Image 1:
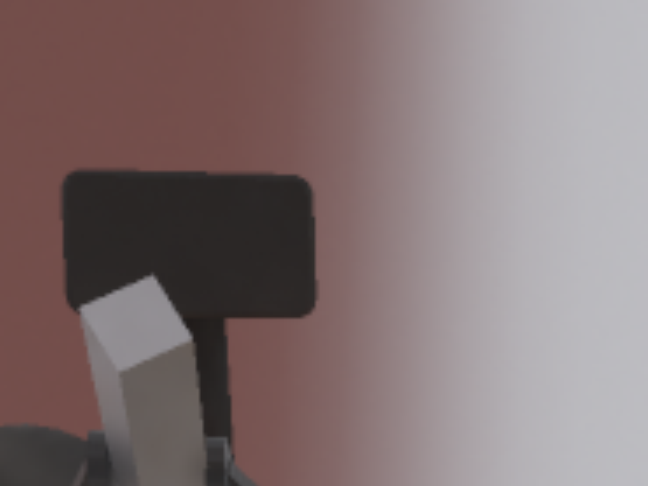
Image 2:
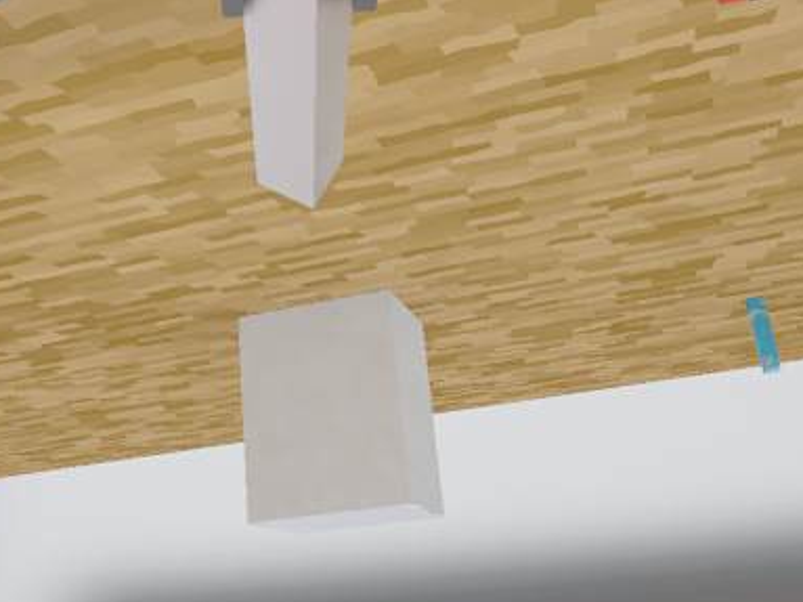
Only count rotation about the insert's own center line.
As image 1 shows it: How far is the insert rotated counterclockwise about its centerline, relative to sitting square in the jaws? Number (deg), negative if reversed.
32

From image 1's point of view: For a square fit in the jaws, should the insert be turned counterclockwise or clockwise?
clockwise
